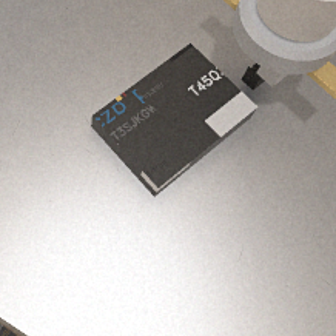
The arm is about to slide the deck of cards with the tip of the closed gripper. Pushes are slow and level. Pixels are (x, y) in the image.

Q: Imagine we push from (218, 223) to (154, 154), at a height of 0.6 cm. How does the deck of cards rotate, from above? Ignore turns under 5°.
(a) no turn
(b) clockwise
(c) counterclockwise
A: b
